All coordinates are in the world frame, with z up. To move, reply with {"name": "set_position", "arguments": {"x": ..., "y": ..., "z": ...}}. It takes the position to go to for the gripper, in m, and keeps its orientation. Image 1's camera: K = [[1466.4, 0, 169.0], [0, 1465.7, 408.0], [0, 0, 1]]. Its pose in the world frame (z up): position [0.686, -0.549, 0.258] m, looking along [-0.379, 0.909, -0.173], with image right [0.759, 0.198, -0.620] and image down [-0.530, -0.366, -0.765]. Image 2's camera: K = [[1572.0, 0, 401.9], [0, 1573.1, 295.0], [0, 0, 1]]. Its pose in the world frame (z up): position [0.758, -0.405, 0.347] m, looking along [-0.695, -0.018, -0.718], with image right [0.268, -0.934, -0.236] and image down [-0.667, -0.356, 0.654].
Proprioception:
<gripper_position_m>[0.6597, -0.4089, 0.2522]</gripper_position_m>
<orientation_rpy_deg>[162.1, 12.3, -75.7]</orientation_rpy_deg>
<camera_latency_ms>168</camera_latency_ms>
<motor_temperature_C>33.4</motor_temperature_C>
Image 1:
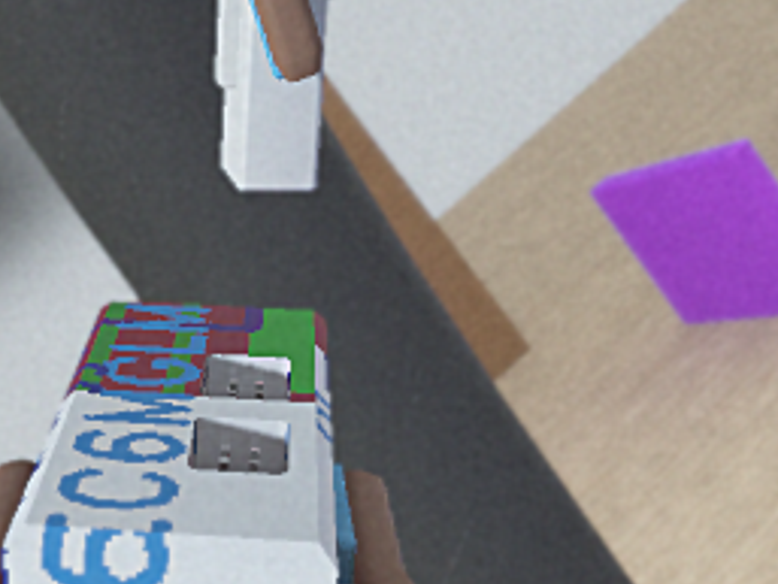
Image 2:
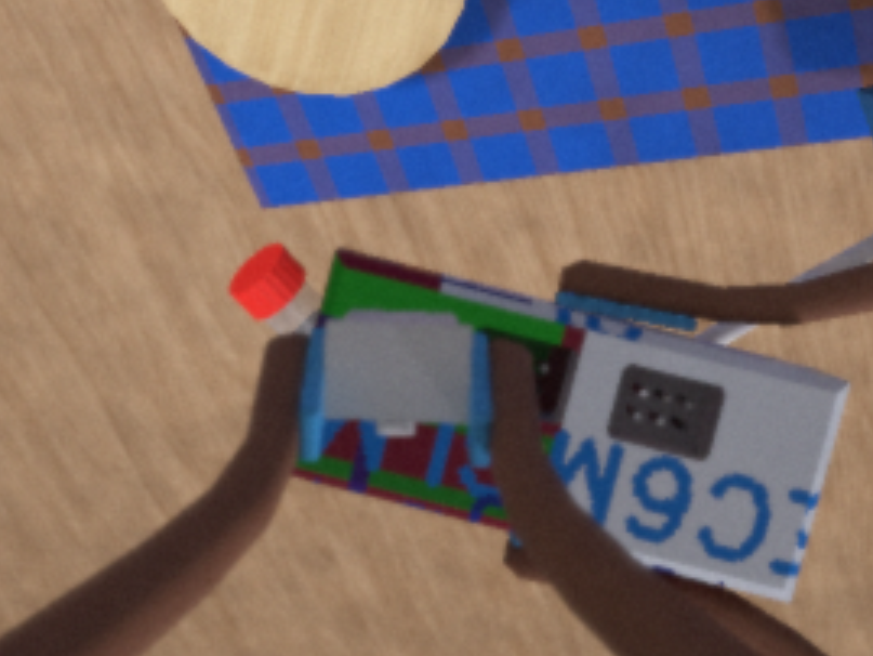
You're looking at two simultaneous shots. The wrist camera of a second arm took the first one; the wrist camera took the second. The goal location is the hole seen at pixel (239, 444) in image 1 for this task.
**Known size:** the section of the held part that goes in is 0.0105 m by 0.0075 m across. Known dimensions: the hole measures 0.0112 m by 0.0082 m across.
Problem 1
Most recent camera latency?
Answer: 168 ms
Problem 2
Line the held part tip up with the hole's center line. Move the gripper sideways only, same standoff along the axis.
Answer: {"name": "set_position", "arguments": {"x": 0.6616, "y": -0.4376, "z": 0.2506}}
